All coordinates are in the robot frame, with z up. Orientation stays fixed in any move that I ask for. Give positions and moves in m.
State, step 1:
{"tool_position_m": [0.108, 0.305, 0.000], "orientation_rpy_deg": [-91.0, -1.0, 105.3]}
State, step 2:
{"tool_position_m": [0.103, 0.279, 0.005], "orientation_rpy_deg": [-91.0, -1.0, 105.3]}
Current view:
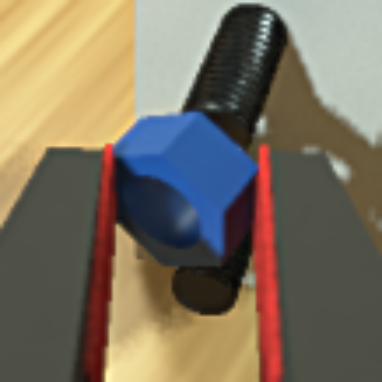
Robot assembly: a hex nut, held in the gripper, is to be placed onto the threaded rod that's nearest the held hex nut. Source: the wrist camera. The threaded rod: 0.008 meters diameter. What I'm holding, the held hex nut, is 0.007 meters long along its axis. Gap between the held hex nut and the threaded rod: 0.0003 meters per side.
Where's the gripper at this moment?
[0.103, 0.279, 0.005]
